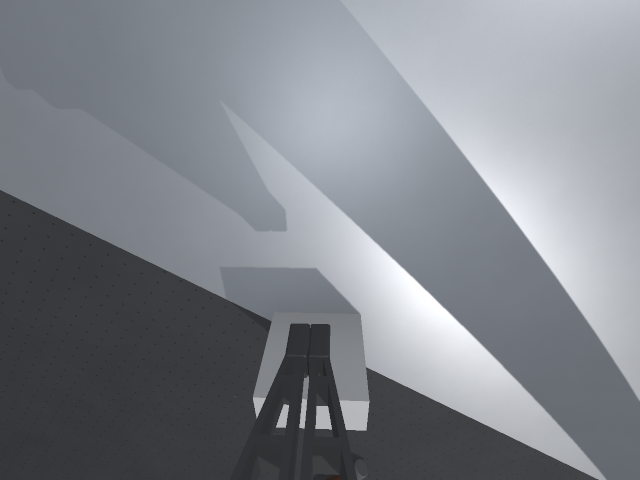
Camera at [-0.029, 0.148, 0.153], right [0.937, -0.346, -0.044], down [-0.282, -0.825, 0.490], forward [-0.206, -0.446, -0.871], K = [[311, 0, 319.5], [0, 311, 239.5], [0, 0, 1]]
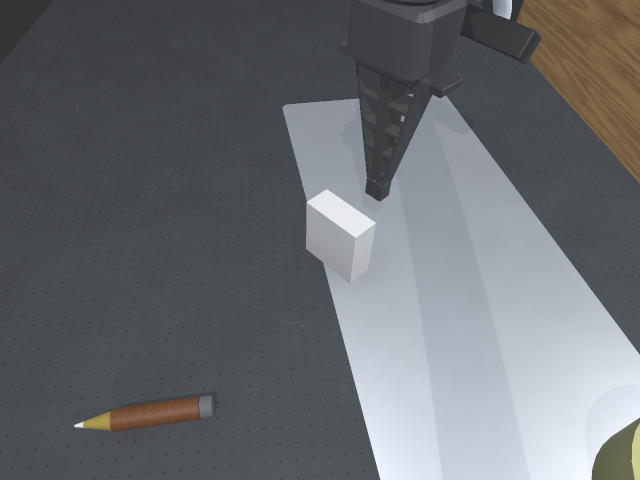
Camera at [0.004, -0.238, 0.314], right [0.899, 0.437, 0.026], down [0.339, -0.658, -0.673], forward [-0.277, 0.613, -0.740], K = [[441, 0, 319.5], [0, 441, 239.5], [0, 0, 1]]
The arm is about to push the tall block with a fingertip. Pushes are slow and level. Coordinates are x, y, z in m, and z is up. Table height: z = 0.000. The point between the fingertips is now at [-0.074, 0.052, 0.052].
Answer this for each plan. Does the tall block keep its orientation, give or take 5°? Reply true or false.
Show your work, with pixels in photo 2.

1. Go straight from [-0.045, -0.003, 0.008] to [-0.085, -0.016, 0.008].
Center of mass: [338, 236]
Path: [378, 279] to [331, 273]
Looking along the push, its line passes 0.025 m left of the center of mass.
Pushing on the left turns it clockwise.
Answer: false
